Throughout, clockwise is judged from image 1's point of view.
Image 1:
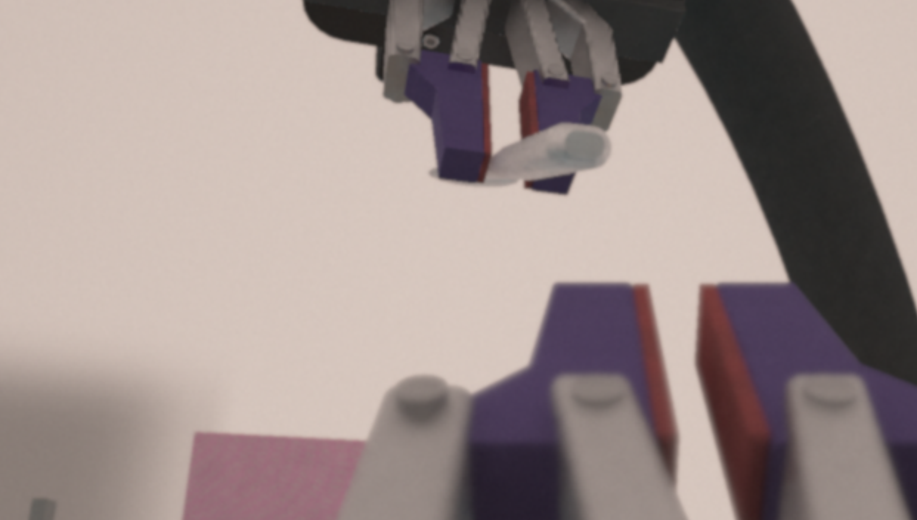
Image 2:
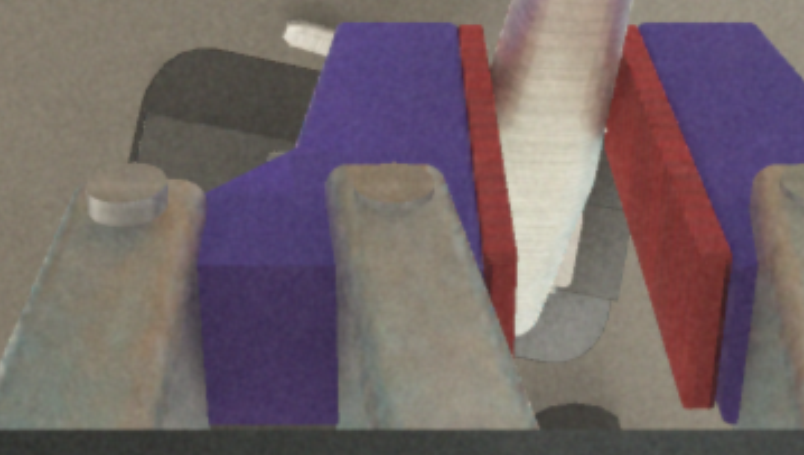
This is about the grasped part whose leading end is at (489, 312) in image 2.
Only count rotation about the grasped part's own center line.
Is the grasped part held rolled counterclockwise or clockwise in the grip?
counterclockwise
